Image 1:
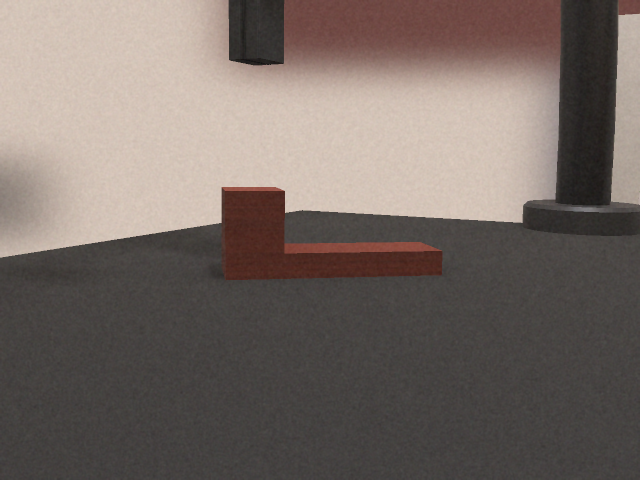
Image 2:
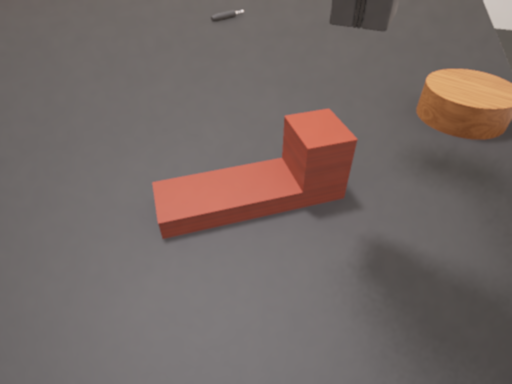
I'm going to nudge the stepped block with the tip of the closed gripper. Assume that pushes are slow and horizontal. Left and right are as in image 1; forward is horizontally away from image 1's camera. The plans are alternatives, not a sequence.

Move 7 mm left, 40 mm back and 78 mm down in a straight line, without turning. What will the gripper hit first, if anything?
The stepped block

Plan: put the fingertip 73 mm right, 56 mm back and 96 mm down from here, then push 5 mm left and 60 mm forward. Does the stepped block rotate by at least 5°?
Yes.

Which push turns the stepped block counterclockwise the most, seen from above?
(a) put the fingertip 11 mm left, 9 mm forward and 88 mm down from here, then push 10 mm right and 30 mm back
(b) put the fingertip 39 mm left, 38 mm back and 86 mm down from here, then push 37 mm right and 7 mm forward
(a)
